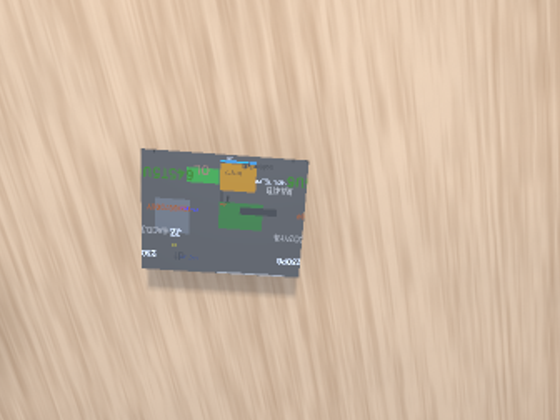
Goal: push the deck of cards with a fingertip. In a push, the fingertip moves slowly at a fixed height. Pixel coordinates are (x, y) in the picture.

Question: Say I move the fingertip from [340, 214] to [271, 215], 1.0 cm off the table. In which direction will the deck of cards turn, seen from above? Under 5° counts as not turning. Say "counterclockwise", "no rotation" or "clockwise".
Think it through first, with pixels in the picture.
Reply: In the picture, it goes mostly left.
The center of mass is at [224, 215].
The push's line passes through the center of mass.
Pushing left, through the center of mass, slides it with almost no turn.
Answer: no rotation
